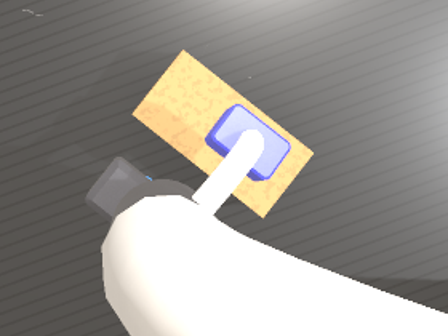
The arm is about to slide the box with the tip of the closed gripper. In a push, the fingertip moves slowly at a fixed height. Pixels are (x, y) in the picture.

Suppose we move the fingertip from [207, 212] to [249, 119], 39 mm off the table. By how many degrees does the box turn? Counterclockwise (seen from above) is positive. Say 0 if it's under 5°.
34
